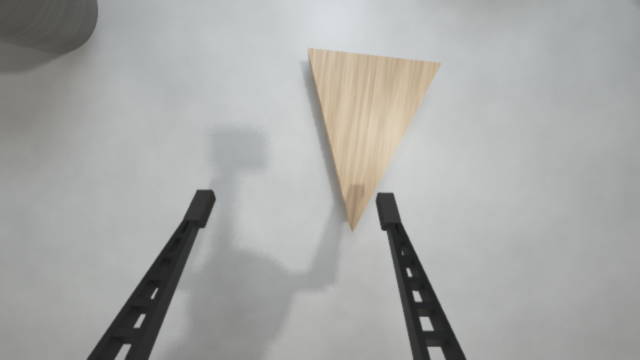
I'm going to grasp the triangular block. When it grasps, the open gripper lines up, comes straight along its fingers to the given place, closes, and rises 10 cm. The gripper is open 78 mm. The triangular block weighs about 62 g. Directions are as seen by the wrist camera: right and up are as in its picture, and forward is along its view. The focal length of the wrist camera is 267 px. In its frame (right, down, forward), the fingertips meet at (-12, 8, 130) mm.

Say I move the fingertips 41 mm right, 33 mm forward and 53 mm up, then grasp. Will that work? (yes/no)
yes

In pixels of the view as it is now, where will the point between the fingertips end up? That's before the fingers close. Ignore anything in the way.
(368, 105)

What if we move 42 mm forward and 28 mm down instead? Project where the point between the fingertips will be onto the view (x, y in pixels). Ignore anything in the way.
(301, 236)

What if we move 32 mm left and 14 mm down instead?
(230, 224)
